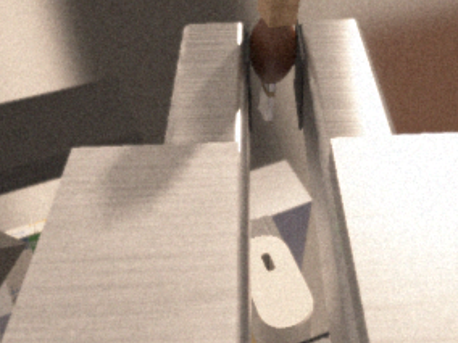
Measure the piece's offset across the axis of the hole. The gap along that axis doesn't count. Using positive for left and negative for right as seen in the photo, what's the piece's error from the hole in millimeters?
-1.4 mm
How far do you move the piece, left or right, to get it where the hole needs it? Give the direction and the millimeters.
1.4 mm left
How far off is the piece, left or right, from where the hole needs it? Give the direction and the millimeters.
1.4 mm right
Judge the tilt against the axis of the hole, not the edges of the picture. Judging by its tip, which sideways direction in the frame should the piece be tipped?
Right
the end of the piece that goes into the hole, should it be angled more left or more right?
right
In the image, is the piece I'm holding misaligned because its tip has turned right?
No
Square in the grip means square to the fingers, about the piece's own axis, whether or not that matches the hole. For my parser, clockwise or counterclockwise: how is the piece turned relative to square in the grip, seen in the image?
counterclockwise
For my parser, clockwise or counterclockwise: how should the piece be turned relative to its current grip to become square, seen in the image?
clockwise
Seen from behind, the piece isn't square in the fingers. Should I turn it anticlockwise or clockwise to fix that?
clockwise
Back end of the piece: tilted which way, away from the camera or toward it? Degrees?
Toward the camera, 3°
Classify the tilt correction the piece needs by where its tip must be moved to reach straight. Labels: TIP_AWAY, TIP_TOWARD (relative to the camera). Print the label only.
TIP_TOWARD
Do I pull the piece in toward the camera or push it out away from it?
Pull it in toward the camera, 2.4 mm.
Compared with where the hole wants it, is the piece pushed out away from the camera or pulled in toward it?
Pushed out
